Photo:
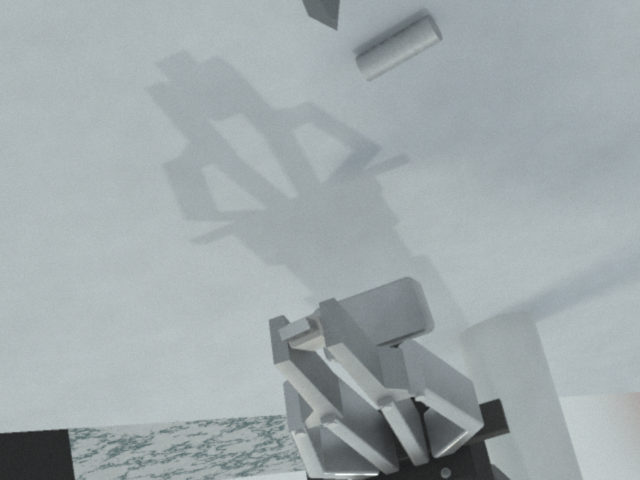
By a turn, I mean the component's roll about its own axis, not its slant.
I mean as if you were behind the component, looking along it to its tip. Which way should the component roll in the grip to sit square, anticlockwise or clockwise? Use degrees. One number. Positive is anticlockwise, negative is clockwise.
5.7

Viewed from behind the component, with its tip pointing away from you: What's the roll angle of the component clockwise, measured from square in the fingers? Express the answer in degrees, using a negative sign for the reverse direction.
5.7

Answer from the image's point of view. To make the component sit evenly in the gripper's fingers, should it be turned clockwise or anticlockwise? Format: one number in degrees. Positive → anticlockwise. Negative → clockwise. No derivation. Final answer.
-5.7
